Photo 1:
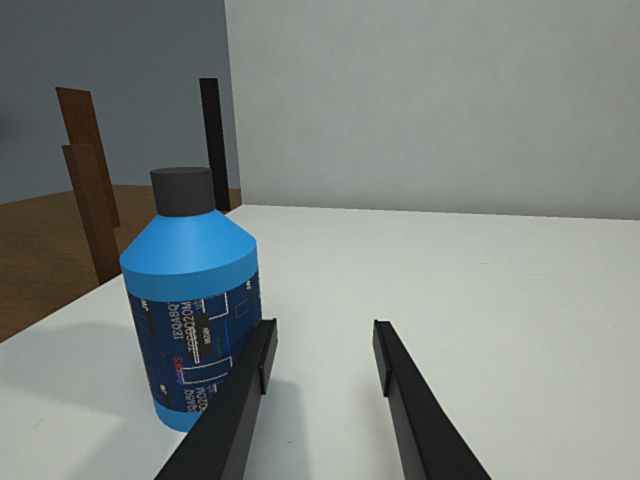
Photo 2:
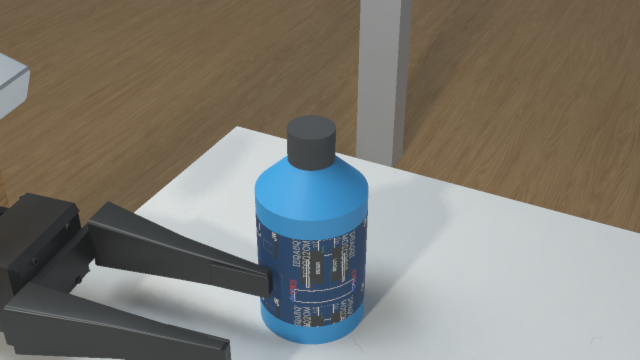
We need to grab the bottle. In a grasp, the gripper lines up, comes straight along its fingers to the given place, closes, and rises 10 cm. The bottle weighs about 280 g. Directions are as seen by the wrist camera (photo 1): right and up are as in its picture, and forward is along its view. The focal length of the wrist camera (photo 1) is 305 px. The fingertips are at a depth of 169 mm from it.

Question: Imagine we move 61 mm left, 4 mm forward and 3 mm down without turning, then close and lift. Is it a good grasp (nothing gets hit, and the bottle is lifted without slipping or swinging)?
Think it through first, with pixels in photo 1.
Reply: Open fingertips: (170, 333) and (263, 334)
Their height above the table: 47 mm
Way in: a finger hits the bottle at (147, 344).
Answer: No

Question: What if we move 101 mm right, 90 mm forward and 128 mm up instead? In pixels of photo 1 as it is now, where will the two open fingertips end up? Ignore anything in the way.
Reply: (410, 148) and (473, 148)
